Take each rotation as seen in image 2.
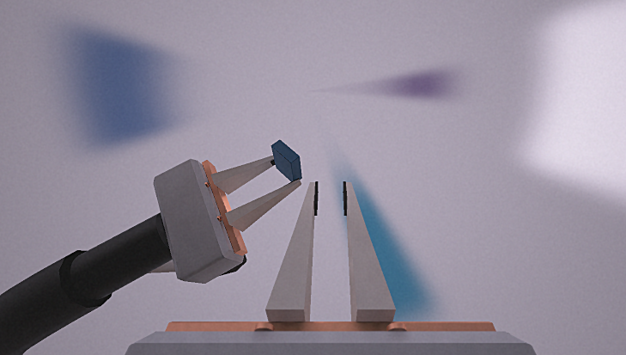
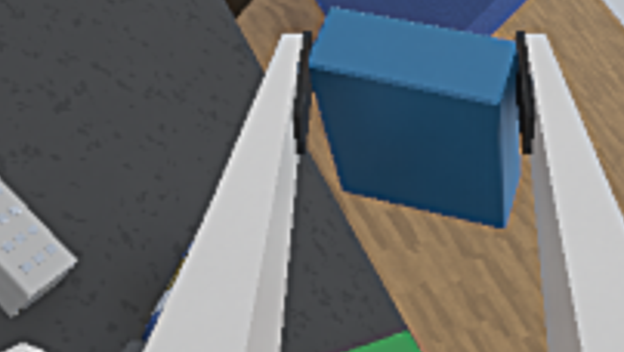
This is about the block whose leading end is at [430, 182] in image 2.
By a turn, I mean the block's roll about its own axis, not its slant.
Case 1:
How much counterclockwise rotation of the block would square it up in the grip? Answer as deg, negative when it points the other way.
17.0
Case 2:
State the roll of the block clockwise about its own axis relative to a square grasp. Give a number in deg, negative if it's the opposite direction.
17.0
